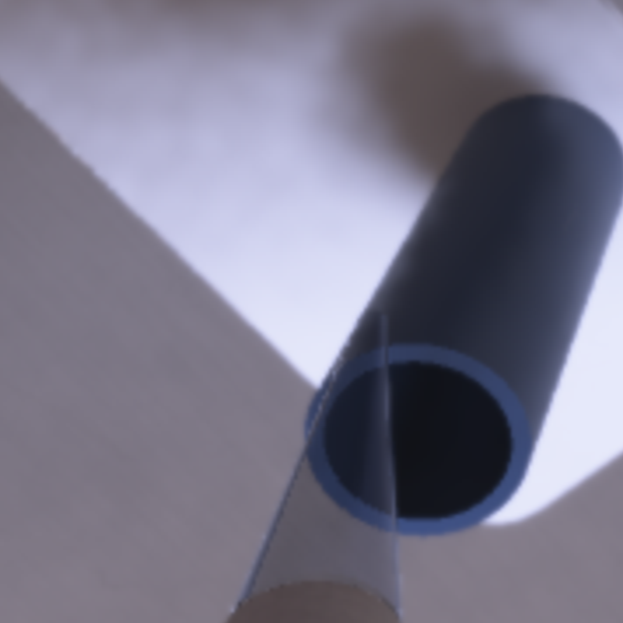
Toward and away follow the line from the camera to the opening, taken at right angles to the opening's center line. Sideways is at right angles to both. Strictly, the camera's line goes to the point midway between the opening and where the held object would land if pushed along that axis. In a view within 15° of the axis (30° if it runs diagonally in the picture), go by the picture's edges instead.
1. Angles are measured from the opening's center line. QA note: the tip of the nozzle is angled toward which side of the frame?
Left
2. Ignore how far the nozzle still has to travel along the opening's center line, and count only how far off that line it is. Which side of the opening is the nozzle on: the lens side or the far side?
the lens side
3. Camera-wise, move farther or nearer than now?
Farther
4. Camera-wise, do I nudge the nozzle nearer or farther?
farther
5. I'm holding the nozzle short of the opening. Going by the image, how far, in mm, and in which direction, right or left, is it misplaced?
6.8 mm, left
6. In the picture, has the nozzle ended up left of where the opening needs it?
Yes
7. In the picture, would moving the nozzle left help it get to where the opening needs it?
No
